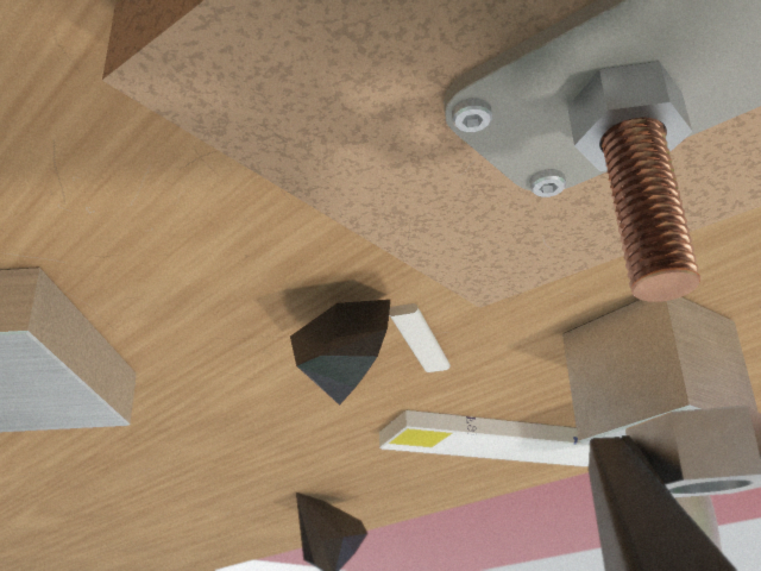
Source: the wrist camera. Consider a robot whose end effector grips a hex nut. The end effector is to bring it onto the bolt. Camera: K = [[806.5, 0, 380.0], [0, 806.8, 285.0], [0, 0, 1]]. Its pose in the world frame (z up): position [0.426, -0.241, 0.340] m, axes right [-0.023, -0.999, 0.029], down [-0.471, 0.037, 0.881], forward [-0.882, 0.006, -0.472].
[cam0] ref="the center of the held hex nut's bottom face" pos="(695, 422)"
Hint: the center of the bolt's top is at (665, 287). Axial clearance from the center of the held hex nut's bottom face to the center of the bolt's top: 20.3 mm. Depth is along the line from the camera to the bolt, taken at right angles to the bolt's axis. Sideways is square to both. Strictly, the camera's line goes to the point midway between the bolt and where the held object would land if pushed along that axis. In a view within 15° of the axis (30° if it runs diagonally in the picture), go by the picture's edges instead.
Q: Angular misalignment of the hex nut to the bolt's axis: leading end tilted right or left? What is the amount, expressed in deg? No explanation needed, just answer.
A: Right, 1°
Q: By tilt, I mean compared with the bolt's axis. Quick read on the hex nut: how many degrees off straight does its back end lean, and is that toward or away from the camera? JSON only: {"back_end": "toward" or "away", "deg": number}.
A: {"back_end": "away", "deg": 5}
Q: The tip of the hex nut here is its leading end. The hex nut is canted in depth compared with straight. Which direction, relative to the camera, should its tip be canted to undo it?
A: Away from the camera
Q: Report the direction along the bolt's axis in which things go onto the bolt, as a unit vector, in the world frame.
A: [0.00, 0.00, -1.00]
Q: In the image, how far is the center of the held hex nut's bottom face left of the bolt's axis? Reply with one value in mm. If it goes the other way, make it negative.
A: 0.0
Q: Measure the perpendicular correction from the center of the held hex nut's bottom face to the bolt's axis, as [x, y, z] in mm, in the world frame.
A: [0.0, 0.0, 0.0]
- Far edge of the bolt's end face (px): (668, 301)
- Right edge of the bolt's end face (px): (700, 280)
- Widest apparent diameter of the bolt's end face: 70 px
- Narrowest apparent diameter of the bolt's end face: 29 px
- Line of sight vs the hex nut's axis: 79°
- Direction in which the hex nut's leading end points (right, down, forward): [-0.05, -0.92, 0.39]
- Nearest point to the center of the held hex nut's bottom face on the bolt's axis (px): (695, 422)
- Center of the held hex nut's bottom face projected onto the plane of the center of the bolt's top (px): (666, 287)
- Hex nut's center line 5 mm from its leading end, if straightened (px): (704, 459)
